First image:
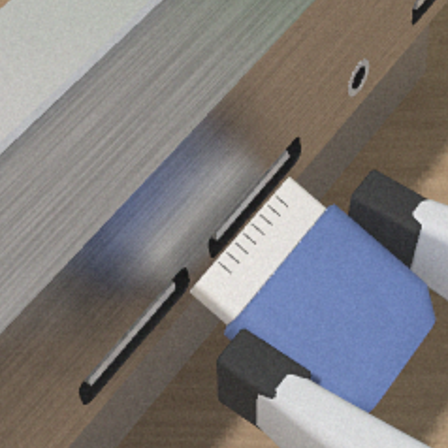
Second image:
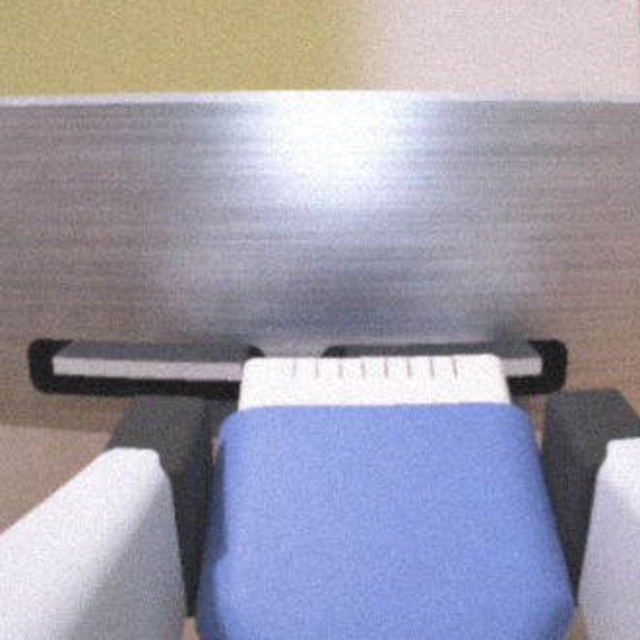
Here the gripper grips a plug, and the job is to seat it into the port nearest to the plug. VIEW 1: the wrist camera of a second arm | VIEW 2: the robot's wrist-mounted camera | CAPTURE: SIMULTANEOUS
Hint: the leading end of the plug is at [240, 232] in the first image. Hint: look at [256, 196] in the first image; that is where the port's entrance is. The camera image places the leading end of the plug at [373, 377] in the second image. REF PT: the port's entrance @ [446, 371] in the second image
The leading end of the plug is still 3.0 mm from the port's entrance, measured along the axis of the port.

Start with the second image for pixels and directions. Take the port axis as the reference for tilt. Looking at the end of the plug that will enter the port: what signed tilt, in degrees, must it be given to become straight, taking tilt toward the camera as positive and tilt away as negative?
-26°
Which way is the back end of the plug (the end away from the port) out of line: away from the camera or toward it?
Away from the camera
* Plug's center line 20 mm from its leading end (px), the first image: [312, 295]
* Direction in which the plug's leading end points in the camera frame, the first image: [-0.75, -0.66, 0.03]
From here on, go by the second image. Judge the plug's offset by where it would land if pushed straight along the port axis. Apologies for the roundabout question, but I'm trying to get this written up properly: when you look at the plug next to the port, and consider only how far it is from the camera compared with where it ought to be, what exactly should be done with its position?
Move it farther from the camera
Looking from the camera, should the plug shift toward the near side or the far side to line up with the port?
Far side
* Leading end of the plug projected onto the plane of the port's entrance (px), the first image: [228, 226]
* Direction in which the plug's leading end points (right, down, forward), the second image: [-0.02, -0.50, 0.87]
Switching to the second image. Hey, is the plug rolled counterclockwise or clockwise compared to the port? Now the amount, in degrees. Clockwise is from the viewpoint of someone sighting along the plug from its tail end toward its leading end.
0°
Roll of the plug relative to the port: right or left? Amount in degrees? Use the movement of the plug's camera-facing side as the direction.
0°
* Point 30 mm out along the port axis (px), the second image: [488, 463]
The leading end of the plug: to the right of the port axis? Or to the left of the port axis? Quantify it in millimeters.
Left, 9.5 mm
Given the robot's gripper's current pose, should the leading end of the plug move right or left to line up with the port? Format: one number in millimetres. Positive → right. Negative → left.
9.5
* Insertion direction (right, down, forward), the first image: [-0.80, -0.42, 0.43]
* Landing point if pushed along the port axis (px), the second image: [372, 370]
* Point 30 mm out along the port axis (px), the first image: [376, 257]
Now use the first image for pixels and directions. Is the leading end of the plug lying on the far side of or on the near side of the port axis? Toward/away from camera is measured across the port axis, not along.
Near side
